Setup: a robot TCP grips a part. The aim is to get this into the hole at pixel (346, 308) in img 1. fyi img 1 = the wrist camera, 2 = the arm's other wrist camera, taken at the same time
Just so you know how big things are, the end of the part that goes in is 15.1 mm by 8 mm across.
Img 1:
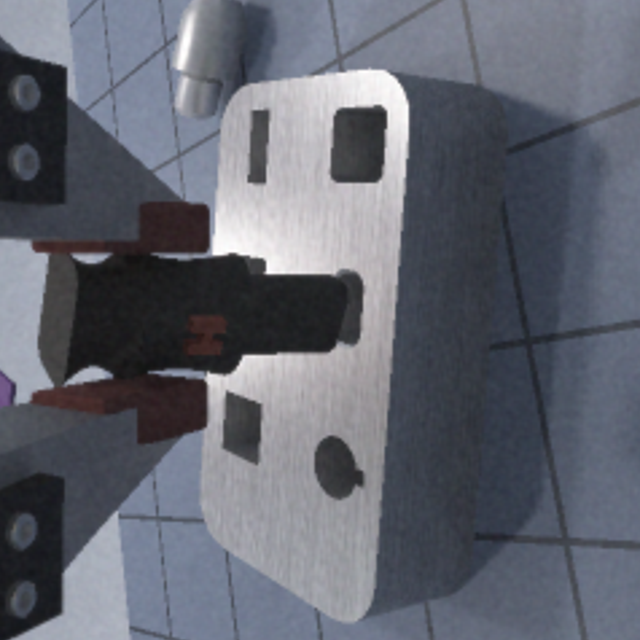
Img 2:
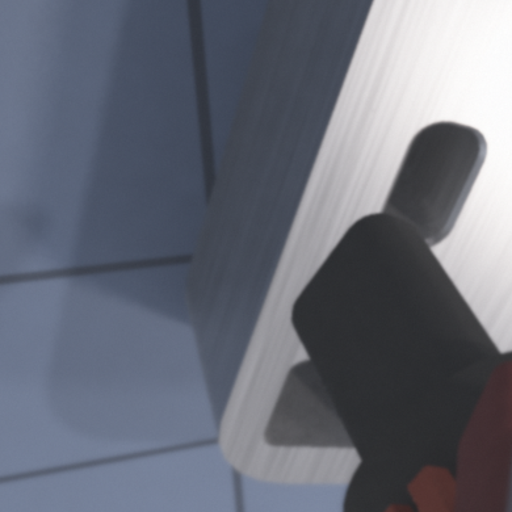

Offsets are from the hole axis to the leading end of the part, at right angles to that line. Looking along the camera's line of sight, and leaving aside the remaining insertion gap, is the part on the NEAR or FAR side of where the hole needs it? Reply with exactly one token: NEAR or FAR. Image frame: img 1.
NEAR

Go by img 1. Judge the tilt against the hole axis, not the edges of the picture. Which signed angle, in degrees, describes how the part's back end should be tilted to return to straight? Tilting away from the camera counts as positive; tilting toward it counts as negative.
-7°

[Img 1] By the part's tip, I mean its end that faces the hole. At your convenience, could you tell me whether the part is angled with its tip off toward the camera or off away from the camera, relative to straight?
Toward

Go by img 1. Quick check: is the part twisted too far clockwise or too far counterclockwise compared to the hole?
clockwise

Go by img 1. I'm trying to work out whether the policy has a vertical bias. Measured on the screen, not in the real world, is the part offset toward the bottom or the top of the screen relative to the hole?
Bottom

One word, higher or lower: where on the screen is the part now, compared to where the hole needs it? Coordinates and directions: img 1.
lower

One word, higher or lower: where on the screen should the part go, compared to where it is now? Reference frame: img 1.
higher

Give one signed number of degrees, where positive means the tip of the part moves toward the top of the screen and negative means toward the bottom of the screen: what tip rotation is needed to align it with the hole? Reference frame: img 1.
2

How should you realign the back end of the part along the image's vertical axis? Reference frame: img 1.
Tilt it down

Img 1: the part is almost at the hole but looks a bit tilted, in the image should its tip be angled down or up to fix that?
its tip should be angled up.

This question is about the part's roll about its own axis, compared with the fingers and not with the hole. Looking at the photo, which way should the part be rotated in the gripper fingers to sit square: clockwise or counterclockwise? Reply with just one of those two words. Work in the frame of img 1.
counterclockwise
